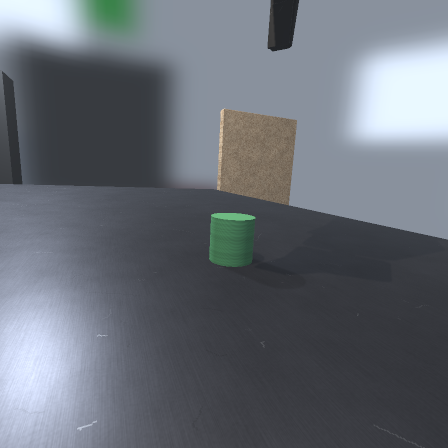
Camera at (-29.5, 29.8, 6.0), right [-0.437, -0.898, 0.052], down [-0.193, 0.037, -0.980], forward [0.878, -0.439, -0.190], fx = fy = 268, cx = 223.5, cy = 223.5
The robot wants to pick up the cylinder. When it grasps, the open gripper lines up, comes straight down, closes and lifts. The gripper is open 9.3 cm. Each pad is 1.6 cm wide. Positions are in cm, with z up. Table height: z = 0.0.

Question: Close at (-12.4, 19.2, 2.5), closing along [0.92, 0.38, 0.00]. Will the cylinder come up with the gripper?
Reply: No
